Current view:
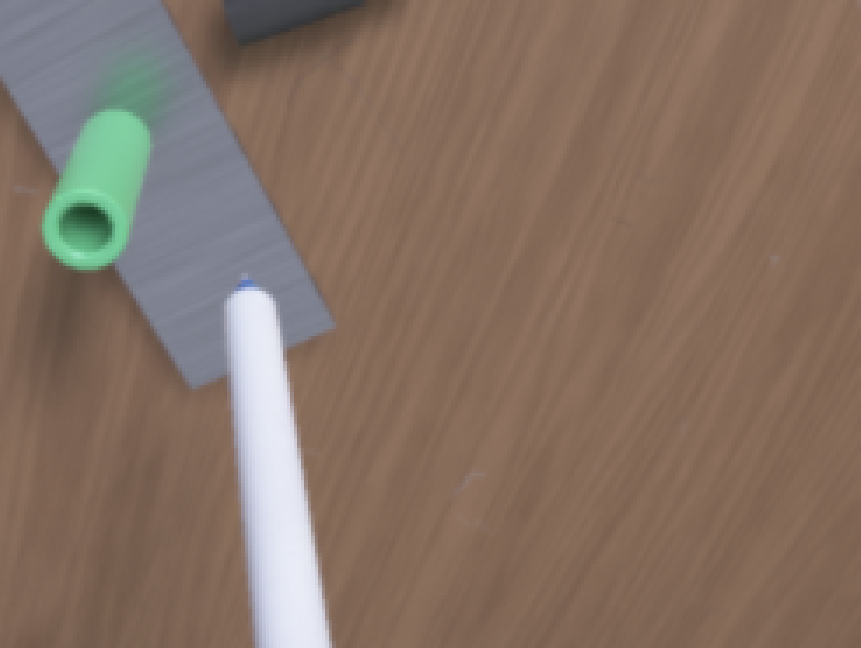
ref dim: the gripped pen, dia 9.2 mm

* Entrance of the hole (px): (84, 230)
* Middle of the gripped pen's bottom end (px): (245, 277)
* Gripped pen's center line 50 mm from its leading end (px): (266, 448)
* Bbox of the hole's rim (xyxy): [58, 206, 111, 255]
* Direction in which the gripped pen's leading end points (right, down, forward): [-0.12, -0.61, 0.78]
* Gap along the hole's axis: 1.5 mm
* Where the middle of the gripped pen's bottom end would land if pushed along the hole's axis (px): (245, 273)
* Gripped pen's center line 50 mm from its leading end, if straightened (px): (240, 426)

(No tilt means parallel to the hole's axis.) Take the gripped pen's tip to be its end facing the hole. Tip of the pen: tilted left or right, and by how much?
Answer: Left by 5°

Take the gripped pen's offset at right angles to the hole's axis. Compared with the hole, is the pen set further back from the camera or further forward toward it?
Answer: Further back

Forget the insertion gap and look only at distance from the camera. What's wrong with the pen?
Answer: Too far from the camera.

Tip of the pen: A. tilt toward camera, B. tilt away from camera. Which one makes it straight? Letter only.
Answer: B

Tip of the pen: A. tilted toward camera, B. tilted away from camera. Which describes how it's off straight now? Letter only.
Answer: A
